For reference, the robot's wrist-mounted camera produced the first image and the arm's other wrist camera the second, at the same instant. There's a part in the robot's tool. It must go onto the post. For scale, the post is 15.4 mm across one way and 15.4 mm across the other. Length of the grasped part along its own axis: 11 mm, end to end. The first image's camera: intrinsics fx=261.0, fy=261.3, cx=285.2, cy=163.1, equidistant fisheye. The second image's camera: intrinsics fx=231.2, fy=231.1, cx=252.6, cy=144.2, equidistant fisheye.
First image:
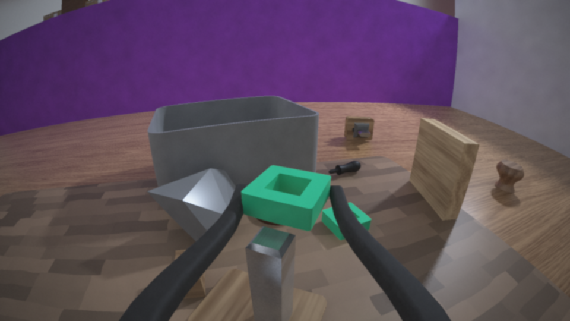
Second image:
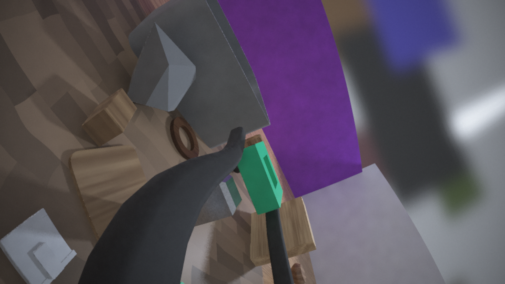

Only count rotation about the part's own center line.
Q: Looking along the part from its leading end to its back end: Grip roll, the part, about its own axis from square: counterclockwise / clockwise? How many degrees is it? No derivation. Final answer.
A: Counterclockwise, 22°

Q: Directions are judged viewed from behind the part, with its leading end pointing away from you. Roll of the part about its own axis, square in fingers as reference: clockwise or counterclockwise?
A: Clockwise

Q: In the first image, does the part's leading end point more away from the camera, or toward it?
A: Away

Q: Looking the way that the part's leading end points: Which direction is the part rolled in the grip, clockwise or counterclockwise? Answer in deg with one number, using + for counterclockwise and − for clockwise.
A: -22

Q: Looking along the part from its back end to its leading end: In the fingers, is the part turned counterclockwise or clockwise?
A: Clockwise
